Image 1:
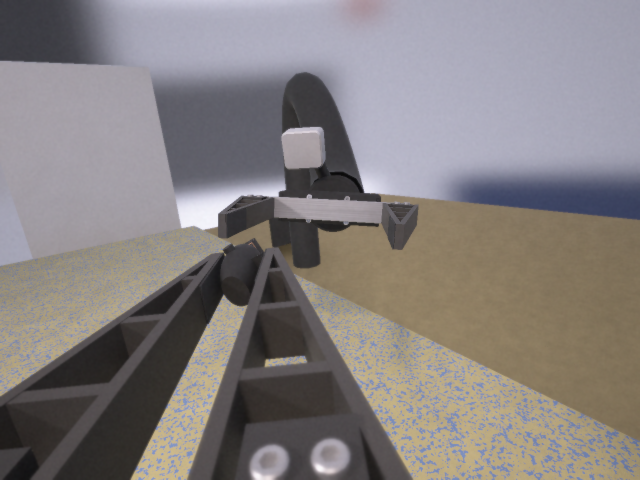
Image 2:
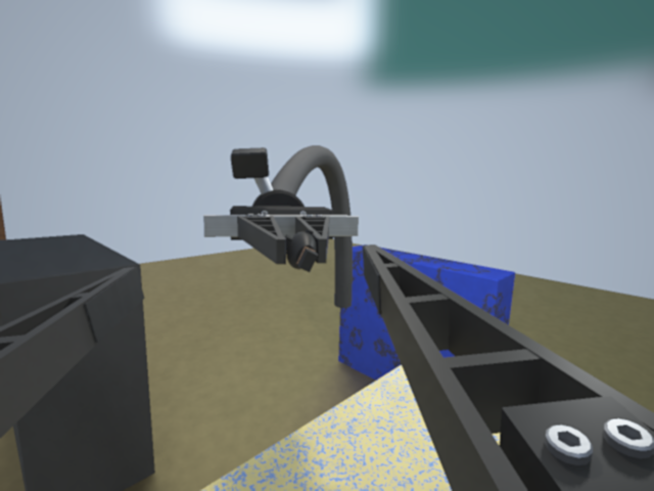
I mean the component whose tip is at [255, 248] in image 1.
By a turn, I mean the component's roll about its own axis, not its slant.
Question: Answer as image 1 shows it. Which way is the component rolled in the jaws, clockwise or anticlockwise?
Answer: Anticlockwise
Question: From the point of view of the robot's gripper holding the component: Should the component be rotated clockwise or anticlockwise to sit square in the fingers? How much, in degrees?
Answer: 25.2° clockwise
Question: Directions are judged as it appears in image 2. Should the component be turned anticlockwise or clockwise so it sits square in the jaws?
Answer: Anticlockwise
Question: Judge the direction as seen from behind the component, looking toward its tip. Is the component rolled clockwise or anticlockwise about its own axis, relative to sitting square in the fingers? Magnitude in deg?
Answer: 25.2° anticlockwise
